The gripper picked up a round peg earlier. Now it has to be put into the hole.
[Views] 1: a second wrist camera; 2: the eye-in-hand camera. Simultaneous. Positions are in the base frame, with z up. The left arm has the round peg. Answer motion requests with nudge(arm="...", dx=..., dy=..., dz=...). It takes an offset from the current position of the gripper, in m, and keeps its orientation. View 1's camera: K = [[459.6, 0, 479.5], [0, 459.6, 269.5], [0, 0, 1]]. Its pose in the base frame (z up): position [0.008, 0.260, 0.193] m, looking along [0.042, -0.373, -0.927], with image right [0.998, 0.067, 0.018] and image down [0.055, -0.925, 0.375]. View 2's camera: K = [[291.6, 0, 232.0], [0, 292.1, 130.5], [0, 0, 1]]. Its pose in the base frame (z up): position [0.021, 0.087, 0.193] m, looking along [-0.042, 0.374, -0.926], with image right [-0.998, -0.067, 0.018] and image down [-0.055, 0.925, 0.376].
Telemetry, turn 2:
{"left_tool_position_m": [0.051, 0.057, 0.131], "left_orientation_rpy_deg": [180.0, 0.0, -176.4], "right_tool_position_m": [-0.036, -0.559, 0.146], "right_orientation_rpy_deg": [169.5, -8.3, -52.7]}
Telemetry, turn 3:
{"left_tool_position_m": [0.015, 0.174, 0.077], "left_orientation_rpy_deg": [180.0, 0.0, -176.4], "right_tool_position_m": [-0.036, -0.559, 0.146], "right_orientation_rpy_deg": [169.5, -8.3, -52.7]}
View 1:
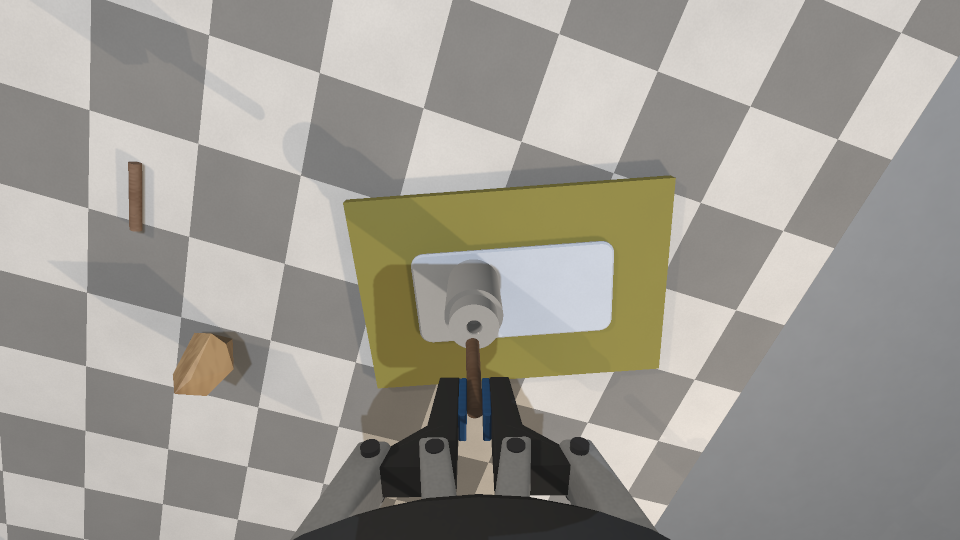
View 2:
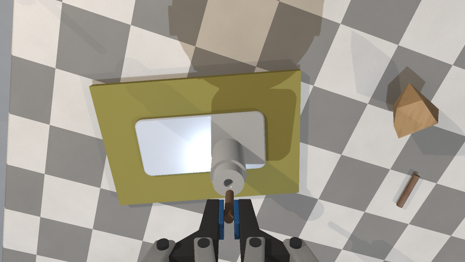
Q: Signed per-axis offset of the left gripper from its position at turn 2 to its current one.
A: [-0.036, 0.117, -0.054]
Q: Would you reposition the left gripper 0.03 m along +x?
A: nudge(arm="left", dx=0.030, dy=0.000, dz=0.000)
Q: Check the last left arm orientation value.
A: [180.0, 0.0, -176.4]
